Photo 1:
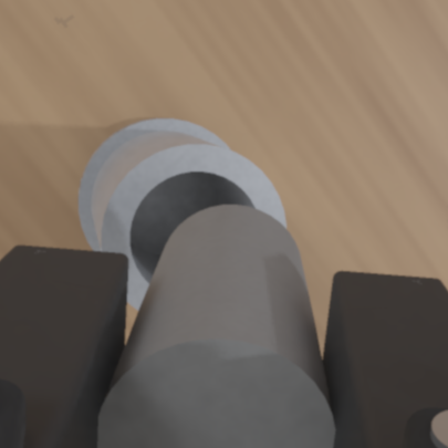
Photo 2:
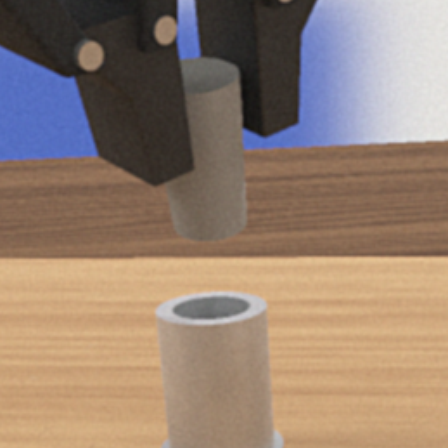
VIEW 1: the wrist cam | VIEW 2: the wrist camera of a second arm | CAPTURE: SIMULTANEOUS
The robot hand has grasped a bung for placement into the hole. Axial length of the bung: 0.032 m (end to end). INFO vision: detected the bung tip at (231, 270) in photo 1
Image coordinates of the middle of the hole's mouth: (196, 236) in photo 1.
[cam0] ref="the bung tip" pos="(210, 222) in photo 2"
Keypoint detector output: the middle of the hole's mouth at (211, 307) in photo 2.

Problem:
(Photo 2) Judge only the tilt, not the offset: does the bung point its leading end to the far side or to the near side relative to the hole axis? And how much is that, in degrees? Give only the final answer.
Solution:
Far side, 17°
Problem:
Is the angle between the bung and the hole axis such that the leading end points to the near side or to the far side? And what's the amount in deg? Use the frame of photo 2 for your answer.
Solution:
Far side, 17°
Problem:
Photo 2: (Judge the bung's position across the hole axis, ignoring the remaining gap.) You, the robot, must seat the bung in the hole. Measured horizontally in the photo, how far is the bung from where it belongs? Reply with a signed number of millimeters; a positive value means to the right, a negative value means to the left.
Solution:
+1.2 mm
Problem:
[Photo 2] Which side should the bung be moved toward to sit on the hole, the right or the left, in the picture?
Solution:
left
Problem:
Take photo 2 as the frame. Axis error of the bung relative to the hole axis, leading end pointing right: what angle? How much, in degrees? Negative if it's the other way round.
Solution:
2
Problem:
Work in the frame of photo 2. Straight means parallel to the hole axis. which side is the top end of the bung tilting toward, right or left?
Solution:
left
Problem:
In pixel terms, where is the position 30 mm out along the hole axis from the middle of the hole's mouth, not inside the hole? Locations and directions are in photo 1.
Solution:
(244, 289)
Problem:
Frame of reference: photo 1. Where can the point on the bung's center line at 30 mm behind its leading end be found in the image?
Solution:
(218, 429)
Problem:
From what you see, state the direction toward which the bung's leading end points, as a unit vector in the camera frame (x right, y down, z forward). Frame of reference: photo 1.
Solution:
[-0.06, -0.32, 0.94]
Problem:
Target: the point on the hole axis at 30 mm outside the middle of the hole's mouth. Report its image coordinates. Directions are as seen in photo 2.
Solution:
(200, 168)
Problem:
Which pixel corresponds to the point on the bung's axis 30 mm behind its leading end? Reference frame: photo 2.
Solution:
(193, 86)
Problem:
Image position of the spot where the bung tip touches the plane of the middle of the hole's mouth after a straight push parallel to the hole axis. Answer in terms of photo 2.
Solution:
(216, 306)
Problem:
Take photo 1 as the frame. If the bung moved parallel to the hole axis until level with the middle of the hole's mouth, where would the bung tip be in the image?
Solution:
(204, 241)
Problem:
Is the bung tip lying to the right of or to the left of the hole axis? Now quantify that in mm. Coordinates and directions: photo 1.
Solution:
Right, 1.0 mm
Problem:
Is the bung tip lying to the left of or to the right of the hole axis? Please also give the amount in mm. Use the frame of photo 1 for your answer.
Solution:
Right, 1.0 mm
